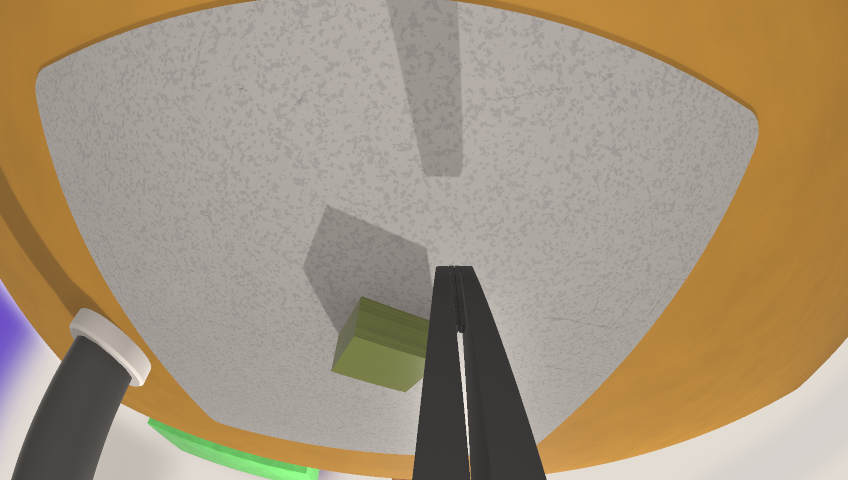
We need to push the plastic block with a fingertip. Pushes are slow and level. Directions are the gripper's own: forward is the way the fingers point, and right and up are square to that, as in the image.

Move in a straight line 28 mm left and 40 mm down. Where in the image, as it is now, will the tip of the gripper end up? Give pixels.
[383, 337]

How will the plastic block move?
It slides, and turns counterclockwise by about 15° (seen from above).

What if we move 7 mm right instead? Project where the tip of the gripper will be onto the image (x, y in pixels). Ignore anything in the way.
[474, 269]

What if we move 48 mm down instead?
[446, 349]

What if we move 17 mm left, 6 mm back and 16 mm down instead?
[404, 313]

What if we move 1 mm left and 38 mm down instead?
[445, 335]

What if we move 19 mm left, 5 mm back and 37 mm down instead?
[402, 344]
